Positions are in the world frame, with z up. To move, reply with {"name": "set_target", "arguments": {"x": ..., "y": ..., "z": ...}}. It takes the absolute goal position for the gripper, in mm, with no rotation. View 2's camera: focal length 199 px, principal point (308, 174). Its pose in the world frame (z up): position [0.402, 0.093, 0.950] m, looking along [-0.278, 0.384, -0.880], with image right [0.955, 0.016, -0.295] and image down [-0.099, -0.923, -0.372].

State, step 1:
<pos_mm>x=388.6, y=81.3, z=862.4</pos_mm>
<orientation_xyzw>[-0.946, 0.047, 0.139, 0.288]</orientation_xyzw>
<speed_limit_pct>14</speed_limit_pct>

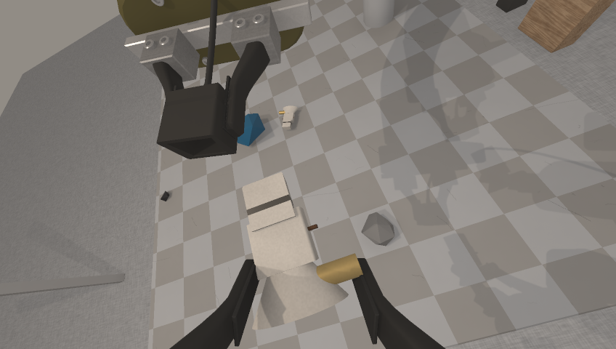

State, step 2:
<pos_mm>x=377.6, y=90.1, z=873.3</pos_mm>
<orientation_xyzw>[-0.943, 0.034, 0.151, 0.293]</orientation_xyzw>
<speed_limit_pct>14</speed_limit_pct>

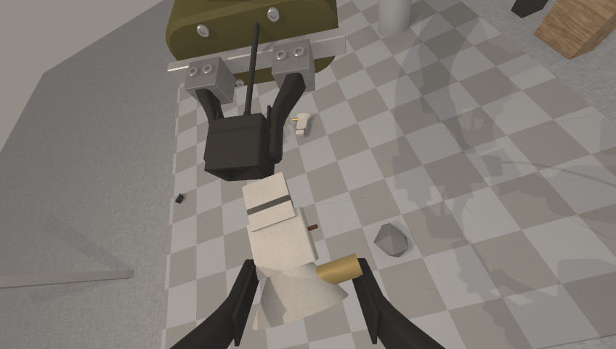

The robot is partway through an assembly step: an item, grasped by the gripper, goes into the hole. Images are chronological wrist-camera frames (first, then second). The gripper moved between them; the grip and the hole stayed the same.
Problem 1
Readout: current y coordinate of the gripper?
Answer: 90.1 mm
